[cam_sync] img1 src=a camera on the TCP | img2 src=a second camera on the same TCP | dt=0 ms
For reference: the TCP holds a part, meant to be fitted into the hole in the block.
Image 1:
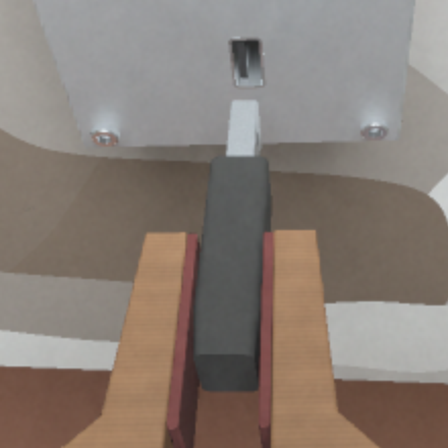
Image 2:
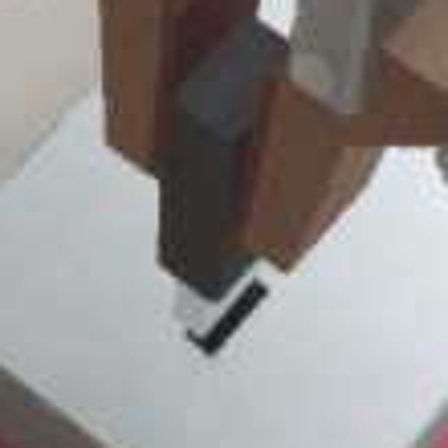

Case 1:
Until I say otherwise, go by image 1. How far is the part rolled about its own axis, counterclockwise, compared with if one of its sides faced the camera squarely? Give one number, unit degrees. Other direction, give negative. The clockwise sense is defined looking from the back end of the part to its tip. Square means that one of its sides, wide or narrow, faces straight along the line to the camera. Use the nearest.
7
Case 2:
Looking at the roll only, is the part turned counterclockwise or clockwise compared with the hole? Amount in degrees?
0°
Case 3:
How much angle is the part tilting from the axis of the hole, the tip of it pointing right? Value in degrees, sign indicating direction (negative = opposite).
1
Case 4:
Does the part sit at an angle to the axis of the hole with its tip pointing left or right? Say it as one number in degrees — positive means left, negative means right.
-1
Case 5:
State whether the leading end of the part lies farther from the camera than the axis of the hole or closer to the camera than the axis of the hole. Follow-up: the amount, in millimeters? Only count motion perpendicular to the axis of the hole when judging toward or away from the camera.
Farther, 3.4 mm
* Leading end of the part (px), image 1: (246, 122)
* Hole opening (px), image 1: (247, 63)
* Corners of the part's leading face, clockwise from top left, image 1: (231, 100), (257, 100), (261, 143), (236, 143)
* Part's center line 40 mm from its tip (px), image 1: (228, 352)
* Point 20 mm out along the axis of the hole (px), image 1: (243, 154)
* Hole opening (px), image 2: (227, 312)
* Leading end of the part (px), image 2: (217, 293)
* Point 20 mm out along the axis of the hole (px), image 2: (240, 235)
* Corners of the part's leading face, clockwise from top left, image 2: (232, 248), (262, 269), (200, 338), (171, 317)
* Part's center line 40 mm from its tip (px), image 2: (239, 95)
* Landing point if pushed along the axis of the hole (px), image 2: (211, 331)
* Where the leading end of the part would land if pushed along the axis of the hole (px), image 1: (249, 76)
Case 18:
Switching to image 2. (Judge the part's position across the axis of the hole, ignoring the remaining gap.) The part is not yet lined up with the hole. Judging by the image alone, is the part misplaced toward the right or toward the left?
Toward the left
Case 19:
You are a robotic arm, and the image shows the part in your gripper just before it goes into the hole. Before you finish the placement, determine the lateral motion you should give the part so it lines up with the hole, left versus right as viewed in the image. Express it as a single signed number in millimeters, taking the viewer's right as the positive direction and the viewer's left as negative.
+1.6 mm
